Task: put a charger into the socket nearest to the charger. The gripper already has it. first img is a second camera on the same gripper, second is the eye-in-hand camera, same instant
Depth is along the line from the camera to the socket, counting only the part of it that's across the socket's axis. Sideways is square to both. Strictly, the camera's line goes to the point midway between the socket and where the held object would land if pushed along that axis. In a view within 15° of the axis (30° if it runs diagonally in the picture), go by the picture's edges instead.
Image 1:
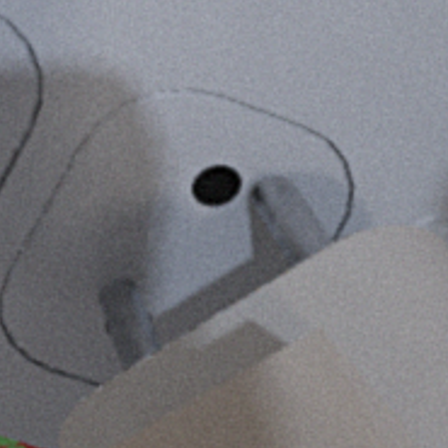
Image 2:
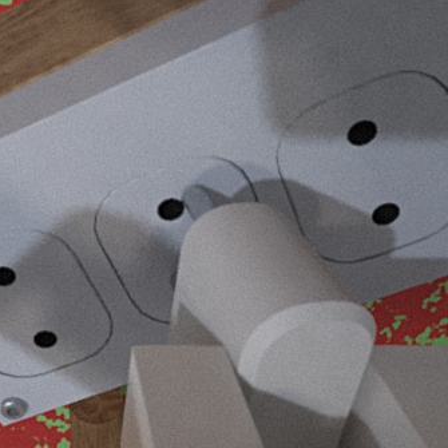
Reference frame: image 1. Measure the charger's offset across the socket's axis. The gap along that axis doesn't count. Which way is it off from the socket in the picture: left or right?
Right

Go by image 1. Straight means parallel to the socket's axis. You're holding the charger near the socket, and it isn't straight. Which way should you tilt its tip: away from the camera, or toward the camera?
away

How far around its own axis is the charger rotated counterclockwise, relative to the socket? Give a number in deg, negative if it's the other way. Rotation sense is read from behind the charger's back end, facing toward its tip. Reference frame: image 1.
-27.2

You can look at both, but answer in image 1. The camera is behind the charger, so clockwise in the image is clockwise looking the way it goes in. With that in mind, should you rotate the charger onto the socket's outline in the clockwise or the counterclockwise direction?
Rotate it in the counterclockwise direction.

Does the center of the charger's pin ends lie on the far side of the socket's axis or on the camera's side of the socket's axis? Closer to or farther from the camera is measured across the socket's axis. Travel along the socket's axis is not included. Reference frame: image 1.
camera's side

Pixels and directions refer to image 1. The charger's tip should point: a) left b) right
b

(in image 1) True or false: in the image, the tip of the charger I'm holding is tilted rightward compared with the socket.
False
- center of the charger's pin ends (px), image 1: x=192, y=241
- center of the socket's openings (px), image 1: x=171, y=257
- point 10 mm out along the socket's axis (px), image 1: x=197, y=319
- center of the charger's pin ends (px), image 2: x=185, y=237
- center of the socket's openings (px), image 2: x=188, y=246
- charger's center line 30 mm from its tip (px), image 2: x=259, y=364
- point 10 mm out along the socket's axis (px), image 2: x=202, y=281
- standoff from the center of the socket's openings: 1.3 mm
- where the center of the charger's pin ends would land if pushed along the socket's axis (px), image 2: x=183, y=233
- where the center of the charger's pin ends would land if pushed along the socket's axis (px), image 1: x=188, y=233
